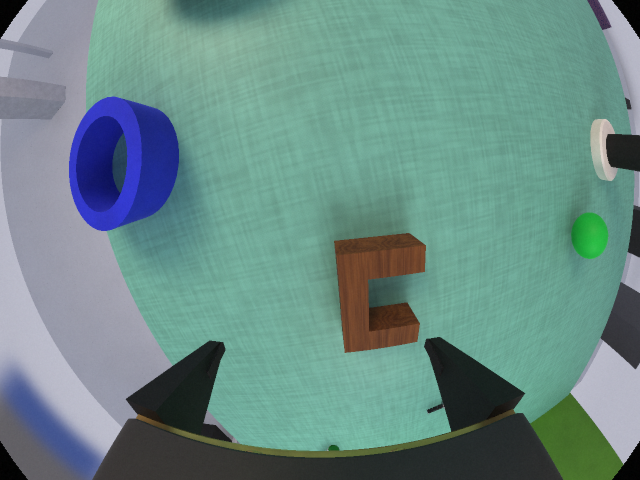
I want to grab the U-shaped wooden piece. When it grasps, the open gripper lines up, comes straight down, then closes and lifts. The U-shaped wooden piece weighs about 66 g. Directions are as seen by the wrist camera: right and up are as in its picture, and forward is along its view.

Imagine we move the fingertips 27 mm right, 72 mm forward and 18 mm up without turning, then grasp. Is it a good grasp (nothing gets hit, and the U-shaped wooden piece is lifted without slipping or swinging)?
Yes

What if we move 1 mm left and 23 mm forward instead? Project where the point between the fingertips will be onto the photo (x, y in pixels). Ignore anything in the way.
[322, 331]

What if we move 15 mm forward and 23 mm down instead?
[324, 375]

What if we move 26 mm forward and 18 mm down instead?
[323, 357]

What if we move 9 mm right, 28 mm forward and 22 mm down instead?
[339, 360]
